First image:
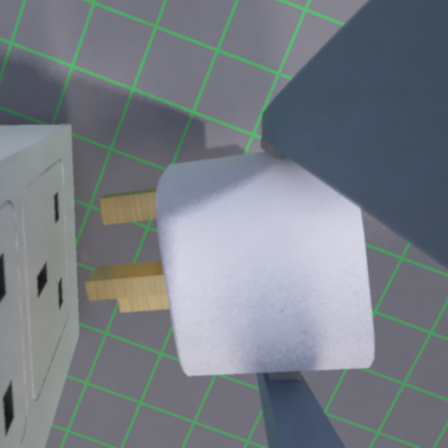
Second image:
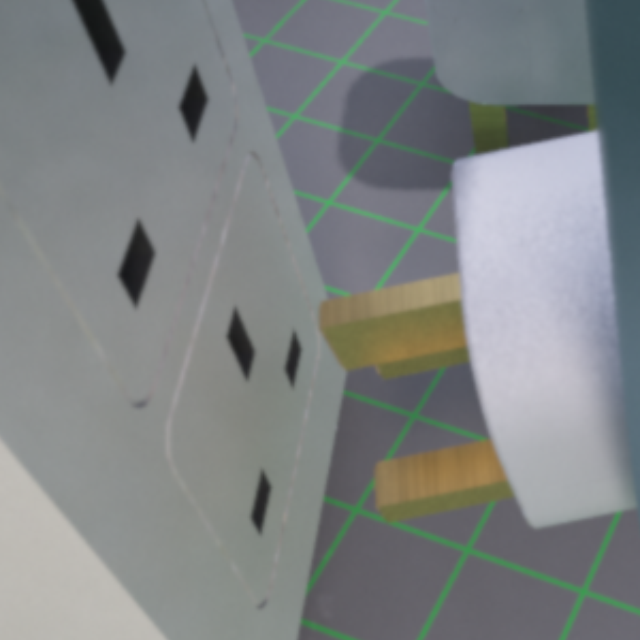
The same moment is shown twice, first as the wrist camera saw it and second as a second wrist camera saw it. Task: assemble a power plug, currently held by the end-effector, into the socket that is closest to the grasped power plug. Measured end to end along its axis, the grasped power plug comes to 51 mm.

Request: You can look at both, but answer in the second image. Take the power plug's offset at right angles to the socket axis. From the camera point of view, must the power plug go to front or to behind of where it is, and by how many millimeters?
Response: To behind, 1 mm
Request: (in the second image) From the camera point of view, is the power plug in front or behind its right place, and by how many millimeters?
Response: In front, 1 mm
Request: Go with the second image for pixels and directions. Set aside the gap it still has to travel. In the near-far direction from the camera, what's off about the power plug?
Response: It's too near the camera.
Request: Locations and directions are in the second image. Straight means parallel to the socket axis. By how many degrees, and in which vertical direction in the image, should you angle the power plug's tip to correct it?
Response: 12° up
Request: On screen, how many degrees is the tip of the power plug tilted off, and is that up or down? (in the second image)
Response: 12°, down
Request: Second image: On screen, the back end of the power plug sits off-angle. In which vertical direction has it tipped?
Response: Up
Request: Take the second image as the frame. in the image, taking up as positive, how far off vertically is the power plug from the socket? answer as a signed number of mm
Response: +1 mm
